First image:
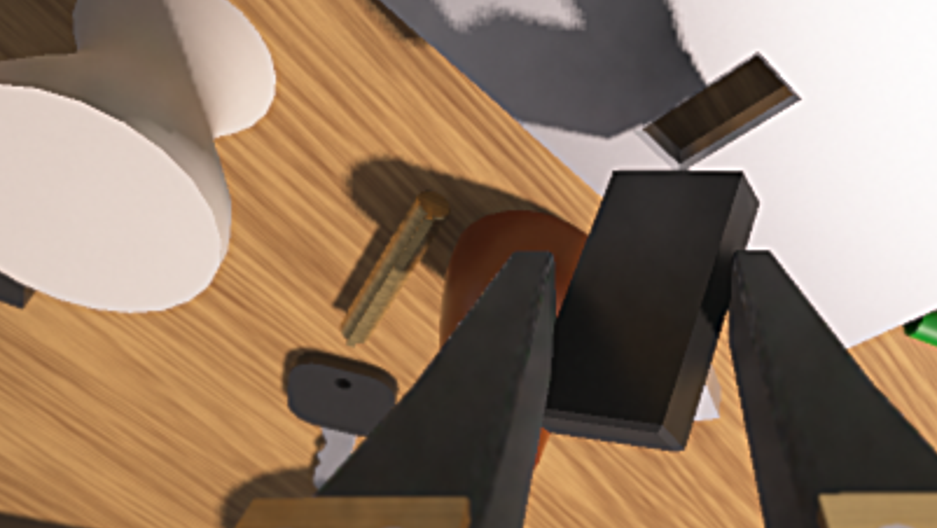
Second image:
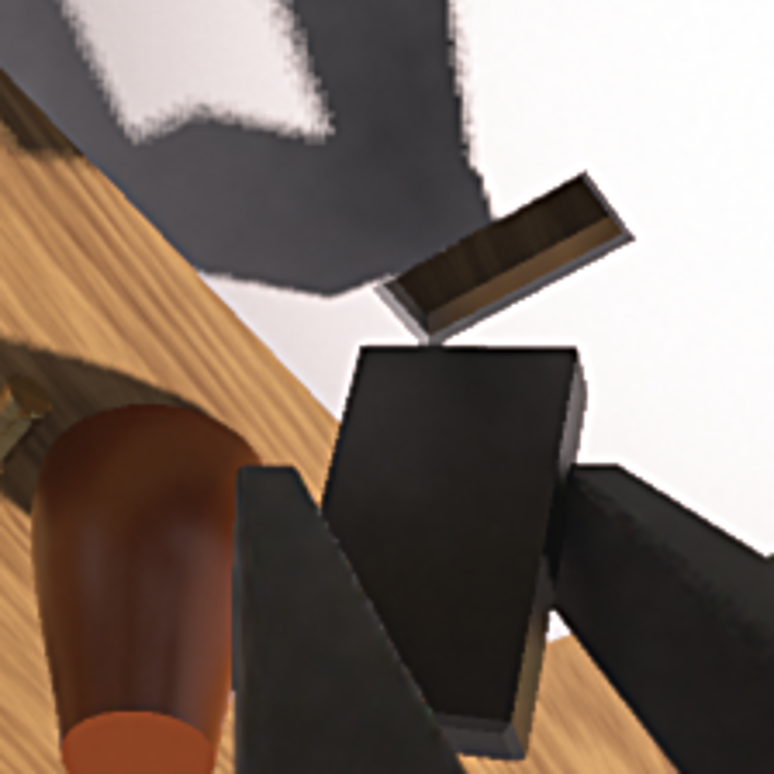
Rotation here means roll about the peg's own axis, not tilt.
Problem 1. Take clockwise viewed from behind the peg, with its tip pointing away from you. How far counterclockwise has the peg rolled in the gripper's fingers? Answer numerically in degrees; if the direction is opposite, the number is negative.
24

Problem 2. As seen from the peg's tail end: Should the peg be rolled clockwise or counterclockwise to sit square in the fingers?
clockwise

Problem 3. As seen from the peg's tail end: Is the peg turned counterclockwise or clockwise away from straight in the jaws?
counterclockwise

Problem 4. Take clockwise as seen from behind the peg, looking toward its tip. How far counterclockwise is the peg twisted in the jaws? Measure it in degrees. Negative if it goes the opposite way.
24
